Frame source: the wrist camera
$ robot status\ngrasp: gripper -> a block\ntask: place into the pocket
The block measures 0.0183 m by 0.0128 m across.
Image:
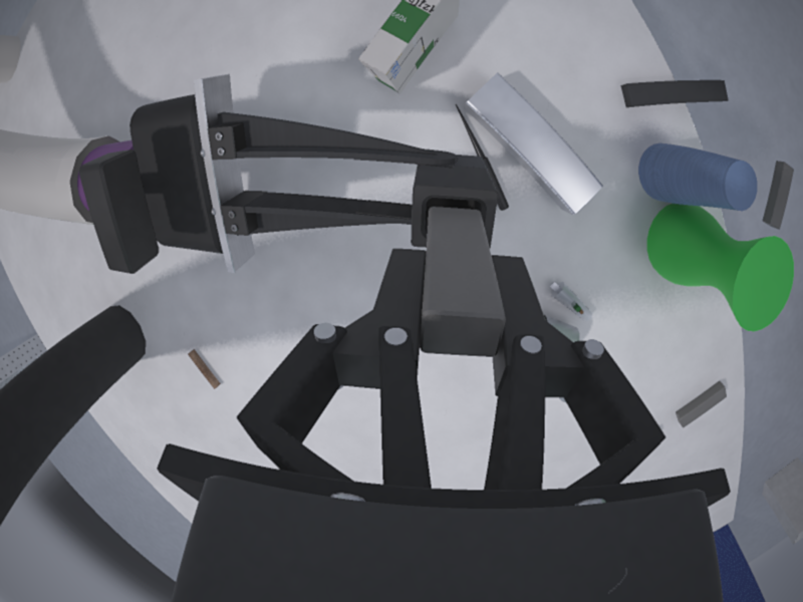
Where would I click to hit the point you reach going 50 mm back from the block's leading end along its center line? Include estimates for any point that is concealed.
(460, 308)
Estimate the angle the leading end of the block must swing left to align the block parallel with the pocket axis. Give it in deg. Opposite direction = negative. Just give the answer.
0
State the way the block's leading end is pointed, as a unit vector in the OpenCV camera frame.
[0.09, -0.58, 0.81]
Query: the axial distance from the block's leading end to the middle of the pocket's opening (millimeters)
4.2 mm
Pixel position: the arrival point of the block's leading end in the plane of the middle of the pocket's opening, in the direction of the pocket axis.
(453, 219)
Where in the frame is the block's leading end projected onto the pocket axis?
(453, 224)
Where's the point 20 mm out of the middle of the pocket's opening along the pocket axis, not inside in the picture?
(455, 244)
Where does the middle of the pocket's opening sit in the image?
(453, 219)
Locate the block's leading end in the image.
(453, 224)
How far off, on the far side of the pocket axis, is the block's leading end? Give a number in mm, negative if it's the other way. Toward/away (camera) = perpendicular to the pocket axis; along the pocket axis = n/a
0.0
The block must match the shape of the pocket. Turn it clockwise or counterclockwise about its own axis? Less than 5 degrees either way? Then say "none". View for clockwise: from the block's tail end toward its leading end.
none
